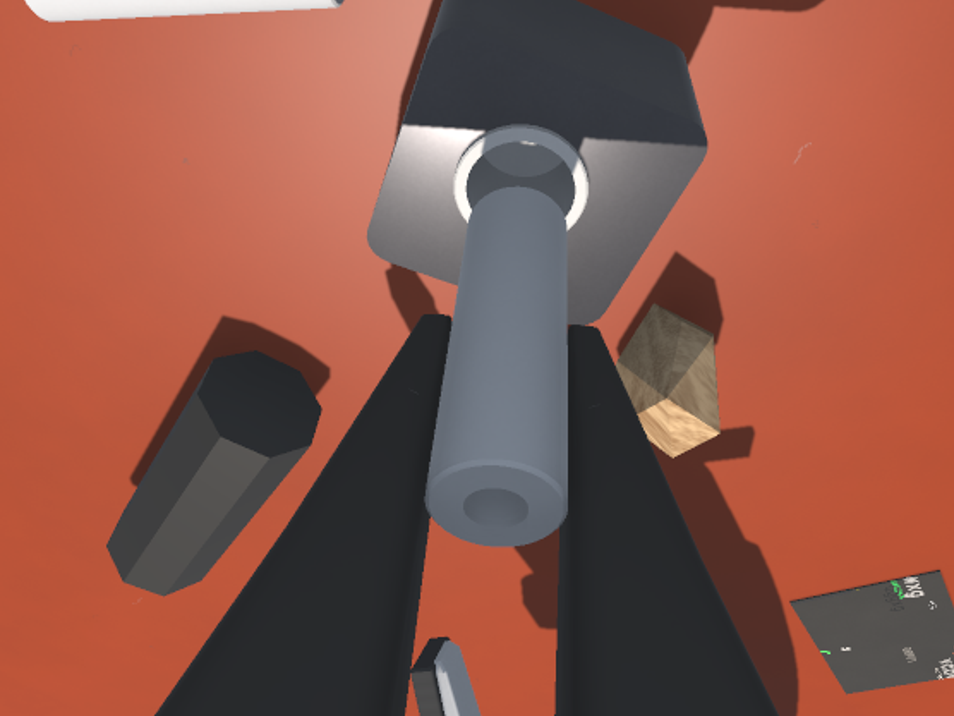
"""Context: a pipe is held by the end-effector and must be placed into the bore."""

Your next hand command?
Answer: Move the pipe 1.3 mm away from the viewer. Then slide it straight in.
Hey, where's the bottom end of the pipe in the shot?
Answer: (517, 230)
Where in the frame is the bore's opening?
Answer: (520, 191)
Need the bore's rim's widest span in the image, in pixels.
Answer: 109 px
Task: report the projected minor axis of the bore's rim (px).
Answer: 95 px
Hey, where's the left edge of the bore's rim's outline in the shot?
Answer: (466, 187)
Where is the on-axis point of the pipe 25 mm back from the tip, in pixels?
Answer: (510, 323)
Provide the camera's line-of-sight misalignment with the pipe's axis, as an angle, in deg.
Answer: 34.0 degrees
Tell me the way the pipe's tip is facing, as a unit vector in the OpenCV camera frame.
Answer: [0.07, -0.69, 0.72]
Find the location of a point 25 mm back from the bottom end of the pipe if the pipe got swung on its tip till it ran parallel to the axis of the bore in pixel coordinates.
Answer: (510, 323)
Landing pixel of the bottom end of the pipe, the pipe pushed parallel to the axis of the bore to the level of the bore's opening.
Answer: (520, 185)
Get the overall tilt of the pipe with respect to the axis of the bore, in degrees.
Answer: 0.0 degrees
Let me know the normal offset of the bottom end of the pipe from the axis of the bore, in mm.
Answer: 1.3 mm
